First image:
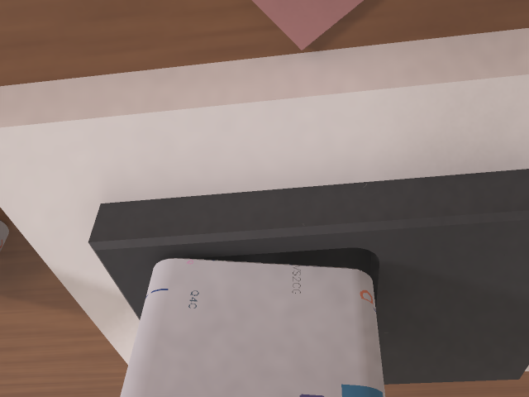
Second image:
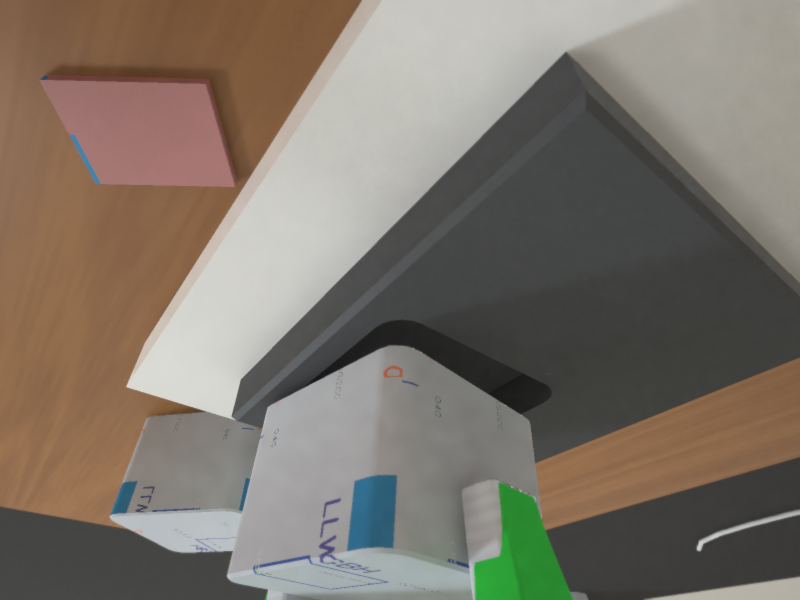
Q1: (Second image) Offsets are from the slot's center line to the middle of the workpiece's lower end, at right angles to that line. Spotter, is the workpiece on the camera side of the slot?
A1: No
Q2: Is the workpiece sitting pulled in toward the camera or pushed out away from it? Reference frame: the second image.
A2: Pushed out away from the camera, 1.5 mm.
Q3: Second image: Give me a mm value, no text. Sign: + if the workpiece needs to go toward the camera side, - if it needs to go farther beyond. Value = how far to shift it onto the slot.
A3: 1.5
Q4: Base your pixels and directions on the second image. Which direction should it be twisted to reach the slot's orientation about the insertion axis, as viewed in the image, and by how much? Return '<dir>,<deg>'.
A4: counterclockwise,8
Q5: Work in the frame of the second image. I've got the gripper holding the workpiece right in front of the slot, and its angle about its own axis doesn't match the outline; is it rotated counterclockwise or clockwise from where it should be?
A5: It's rotated 8° clockwise from where it should be.
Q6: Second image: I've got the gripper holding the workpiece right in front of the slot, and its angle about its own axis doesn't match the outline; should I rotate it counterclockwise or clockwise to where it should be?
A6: Rotate it 8° counterclockwise.
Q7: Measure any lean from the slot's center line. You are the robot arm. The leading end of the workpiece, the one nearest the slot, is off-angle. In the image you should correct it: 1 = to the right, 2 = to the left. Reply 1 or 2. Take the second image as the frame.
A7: 2
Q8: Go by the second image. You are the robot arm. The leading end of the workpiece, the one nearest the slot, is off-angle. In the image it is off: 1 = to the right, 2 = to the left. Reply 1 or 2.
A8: 1
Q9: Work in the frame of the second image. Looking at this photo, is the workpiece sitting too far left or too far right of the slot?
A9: It's sitting too far left.
